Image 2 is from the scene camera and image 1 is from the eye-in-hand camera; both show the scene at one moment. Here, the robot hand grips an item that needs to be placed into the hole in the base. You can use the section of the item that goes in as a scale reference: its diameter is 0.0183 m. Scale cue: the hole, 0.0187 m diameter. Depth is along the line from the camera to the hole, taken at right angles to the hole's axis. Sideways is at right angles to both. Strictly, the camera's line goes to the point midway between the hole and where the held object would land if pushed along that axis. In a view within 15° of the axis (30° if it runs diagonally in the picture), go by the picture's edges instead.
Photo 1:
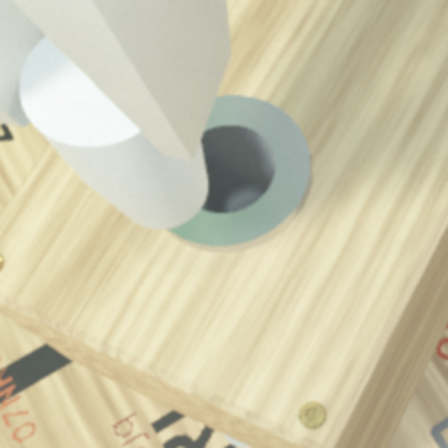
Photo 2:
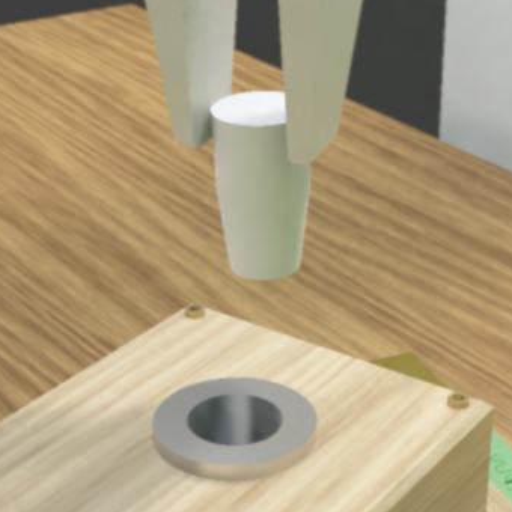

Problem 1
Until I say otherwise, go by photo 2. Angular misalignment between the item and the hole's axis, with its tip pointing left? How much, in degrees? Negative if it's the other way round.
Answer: -2
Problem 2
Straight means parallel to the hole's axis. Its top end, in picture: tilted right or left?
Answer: left
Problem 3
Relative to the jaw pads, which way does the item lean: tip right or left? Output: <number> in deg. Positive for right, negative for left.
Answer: 2
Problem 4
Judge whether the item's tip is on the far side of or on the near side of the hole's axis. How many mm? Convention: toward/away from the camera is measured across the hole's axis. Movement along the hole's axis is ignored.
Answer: far side, 15.4 mm
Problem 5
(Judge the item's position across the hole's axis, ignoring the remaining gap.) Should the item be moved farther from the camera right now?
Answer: No
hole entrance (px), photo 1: x=226, y=168
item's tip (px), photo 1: x=163, y=189
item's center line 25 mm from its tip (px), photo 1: x=117, y=110
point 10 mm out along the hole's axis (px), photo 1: x=213, y=144
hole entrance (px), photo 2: x=235, y=419
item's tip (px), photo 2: x=265, y=264
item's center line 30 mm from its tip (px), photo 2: x=261, y=123
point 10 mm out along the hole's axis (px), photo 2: x=235, y=373
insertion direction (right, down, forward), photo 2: [-0.04, 0.95, 0.31]
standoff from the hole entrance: 25.7 mm
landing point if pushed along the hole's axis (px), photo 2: x=263, y=378
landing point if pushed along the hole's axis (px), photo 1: x=204, y=247
